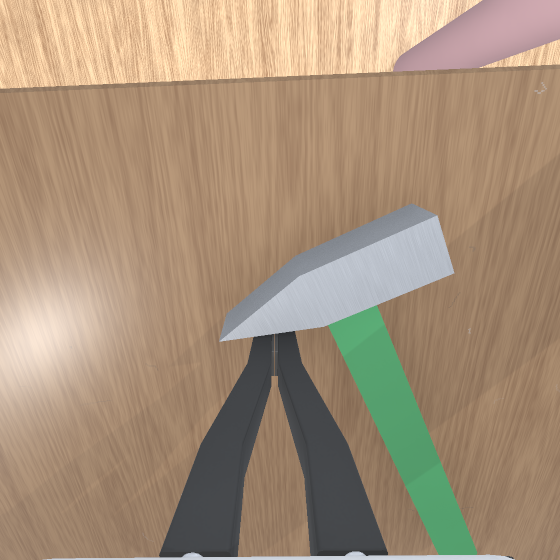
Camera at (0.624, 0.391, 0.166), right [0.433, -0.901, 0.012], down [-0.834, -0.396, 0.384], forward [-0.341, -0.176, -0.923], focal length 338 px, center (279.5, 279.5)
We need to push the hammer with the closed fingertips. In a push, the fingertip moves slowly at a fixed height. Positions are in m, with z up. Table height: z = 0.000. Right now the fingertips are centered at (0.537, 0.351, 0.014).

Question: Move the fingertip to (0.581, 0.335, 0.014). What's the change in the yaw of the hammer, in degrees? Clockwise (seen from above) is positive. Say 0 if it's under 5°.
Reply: 16

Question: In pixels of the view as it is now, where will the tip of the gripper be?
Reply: (343, 280)

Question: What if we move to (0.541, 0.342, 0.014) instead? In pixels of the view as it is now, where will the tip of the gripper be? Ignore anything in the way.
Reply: (293, 338)

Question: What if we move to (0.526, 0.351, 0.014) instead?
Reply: (266, 354)
